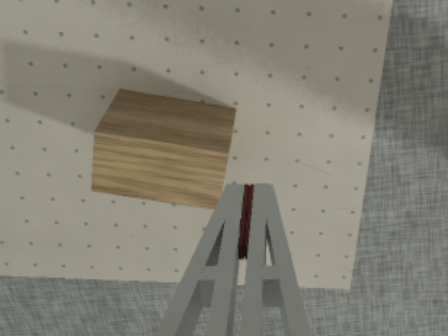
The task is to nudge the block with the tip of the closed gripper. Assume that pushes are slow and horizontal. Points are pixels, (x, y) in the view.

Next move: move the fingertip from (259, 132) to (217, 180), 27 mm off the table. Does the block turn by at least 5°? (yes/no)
yes
